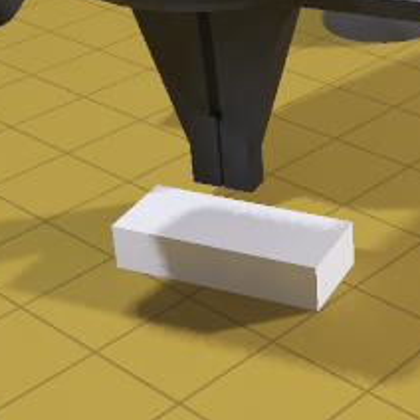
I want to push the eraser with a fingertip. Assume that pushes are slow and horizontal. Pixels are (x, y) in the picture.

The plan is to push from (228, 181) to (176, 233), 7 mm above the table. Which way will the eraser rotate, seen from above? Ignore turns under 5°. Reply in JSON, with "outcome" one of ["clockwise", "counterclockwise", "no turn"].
{"outcome": "counterclockwise"}
